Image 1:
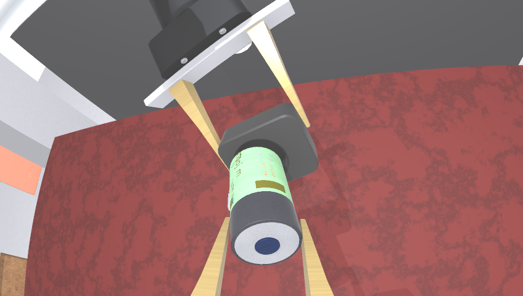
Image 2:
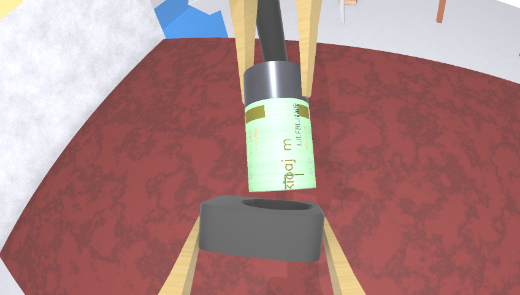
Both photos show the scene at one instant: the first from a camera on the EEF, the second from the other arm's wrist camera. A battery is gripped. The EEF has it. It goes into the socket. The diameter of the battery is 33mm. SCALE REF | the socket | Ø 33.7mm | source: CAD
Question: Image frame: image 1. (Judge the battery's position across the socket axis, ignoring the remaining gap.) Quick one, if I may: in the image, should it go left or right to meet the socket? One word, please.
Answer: right
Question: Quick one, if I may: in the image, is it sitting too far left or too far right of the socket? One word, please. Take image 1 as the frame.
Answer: left
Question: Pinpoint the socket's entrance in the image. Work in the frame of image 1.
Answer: (261, 163)
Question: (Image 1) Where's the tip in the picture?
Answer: (256, 169)
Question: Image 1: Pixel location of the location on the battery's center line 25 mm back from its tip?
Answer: (259, 195)
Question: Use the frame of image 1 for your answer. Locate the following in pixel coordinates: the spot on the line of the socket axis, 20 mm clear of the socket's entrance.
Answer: (258, 182)
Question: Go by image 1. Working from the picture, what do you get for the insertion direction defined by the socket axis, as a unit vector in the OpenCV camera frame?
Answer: [0.06, -0.51, 0.86]
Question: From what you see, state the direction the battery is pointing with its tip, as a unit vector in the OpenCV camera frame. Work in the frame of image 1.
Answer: [-0.10, -0.51, 0.85]
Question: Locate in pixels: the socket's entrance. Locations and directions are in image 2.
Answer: (277, 204)
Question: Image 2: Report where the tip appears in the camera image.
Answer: (282, 190)
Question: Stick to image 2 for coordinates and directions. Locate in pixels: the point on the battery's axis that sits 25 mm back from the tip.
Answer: (279, 140)
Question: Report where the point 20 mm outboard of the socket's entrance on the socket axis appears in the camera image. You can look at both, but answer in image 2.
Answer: (279, 164)
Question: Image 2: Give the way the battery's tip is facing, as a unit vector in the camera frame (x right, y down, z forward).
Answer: [0.06, 0.99, -0.15]
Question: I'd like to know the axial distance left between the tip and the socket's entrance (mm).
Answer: 7
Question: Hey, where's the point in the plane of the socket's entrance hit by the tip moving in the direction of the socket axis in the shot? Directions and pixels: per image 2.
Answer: (281, 204)
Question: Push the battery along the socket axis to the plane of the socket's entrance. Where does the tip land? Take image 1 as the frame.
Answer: (257, 163)
